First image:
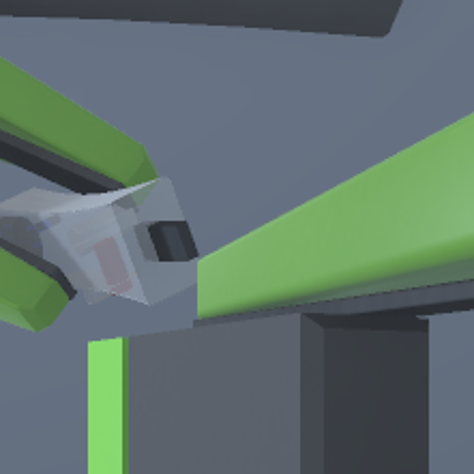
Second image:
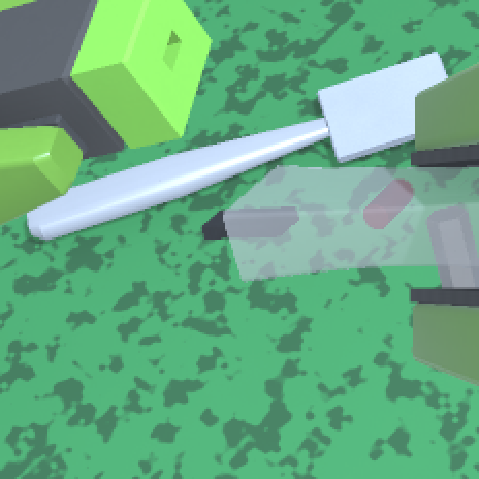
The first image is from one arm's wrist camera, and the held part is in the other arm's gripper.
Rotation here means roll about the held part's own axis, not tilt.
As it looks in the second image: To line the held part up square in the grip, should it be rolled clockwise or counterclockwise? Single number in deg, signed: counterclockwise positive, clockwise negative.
-27
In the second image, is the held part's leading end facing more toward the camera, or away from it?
away
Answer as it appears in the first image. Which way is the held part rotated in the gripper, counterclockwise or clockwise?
clockwise
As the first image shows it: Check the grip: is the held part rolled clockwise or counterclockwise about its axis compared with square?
clockwise
